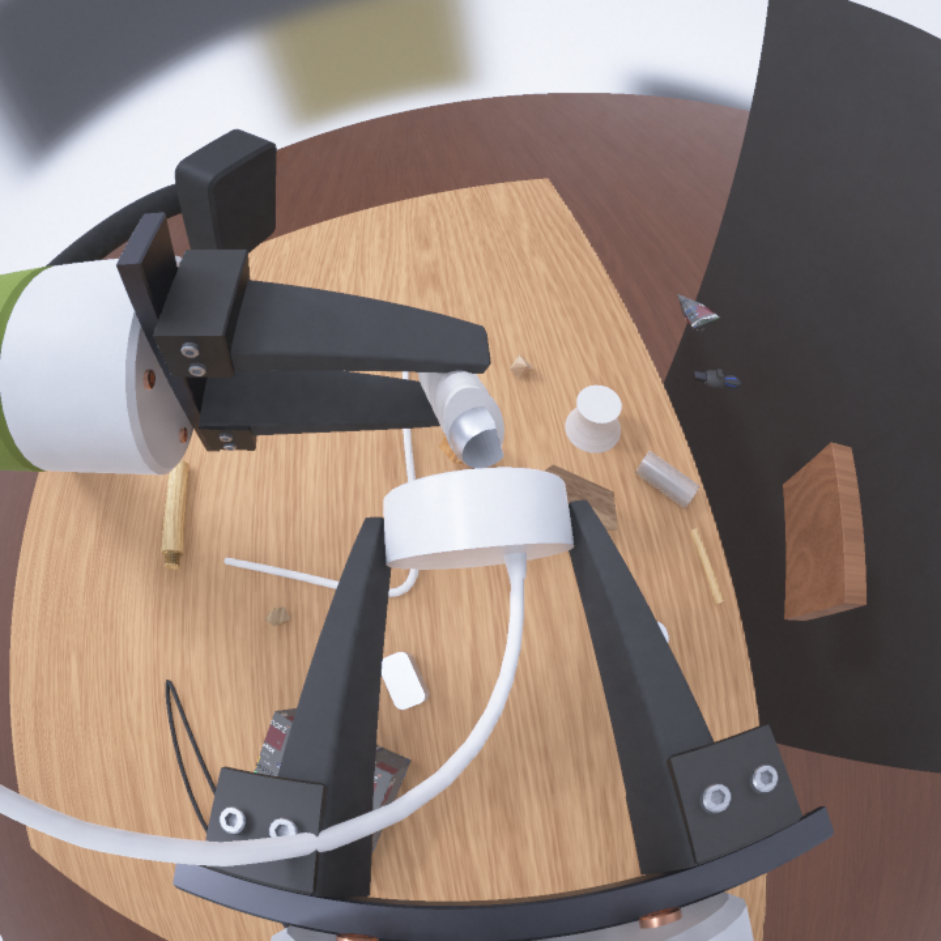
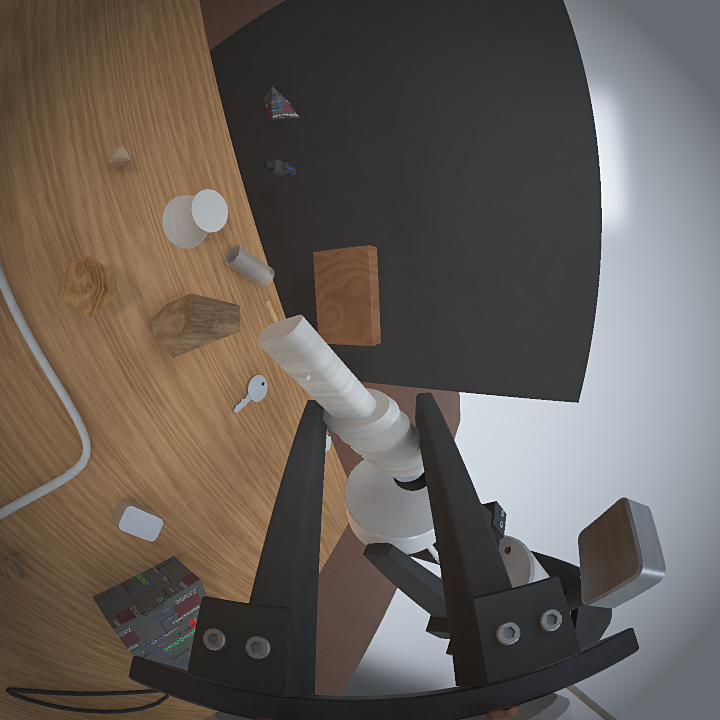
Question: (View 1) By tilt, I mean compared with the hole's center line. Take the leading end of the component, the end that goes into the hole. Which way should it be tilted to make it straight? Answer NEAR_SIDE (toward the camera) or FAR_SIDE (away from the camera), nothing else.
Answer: FAR_SIDE

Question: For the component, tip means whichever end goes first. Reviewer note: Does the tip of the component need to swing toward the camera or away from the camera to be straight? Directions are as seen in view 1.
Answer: The tip needs to swing 24° away from the camera.

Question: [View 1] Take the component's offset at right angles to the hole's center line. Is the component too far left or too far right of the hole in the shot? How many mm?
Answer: Left, 4.1 mm

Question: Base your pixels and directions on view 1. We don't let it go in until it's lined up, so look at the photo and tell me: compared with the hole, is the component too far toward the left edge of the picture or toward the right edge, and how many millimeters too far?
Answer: Toward the left edge, 4.1 mm

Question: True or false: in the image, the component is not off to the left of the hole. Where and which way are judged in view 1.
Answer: False

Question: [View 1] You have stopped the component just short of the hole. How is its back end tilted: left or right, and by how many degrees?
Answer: Left, 17°

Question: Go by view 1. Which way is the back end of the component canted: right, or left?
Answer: It's canted left.

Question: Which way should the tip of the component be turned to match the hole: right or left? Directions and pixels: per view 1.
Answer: Left
